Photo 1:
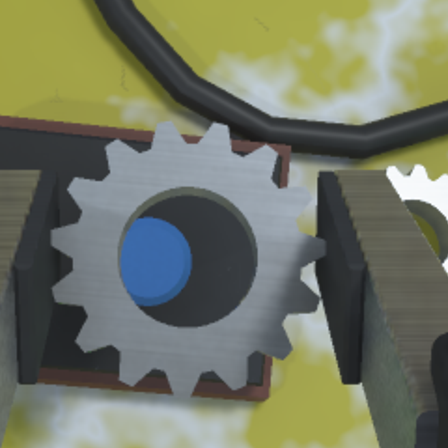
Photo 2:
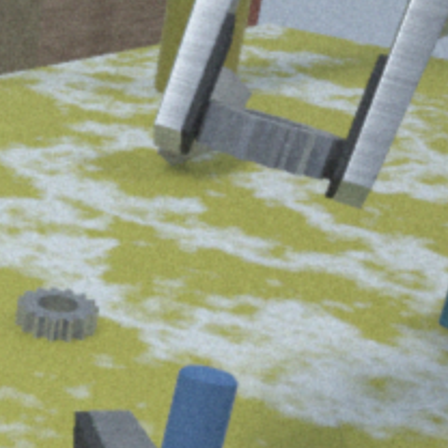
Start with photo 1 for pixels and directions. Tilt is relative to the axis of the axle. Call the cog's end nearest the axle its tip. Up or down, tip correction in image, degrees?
Up 4.3°
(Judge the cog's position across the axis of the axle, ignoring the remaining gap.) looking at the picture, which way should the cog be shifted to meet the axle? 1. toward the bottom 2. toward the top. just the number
1
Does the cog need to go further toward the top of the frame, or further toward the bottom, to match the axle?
Further toward the bottom
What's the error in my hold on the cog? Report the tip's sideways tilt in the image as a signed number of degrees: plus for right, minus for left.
6.6°
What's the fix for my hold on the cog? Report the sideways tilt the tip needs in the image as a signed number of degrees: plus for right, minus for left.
-6.6°
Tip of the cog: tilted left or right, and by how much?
Right by 6.6°
